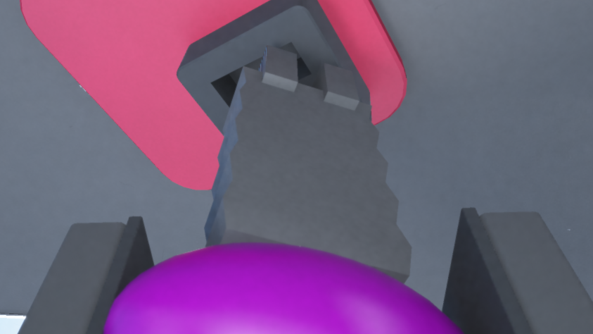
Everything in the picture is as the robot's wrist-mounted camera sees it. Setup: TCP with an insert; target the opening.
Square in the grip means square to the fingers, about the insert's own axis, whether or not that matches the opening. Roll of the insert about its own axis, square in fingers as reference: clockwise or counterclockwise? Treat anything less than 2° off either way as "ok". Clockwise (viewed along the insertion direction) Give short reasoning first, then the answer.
Across its tip, its midline runs from [256, 82] to [333, 105]
Square in the fingers, that would run from [254, 95] to [336, 92]
So it's rolled about 21° clockwise
Answer: clockwise
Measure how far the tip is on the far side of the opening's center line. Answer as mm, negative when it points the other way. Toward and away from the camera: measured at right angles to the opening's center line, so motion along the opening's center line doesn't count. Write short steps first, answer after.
Tip at [295, 94], opening at [274, 99]
Gap along the axis ≈ 1.9 mm
Pushed straight in, it lands at [295, 88]
Its miss has a component of 13.4 px toward the camera
Scale that way ≈ 4.4 px/mm
Offset = 13.4 / 4.4 = 3.0 mm
Answer: -3.0
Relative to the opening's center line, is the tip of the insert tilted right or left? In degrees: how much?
4° left
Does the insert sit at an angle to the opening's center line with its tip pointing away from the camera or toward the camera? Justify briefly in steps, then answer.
If it were straight, the insert would be seen about 33° from end-on
It's seen about 28° from end-on
Its rear end leans 33 - 28 = 5° toward the camera, so its tip points away from the camera
Answer: away
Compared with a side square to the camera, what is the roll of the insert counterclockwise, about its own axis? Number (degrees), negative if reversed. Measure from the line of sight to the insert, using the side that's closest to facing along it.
-21
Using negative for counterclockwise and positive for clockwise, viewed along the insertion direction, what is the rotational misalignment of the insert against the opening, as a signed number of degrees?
-40°
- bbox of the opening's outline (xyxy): [212, 46, 336, 144]
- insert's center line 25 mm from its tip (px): [297, 174]
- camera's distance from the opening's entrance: 10.2 cm
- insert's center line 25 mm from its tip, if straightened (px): [283, 185]
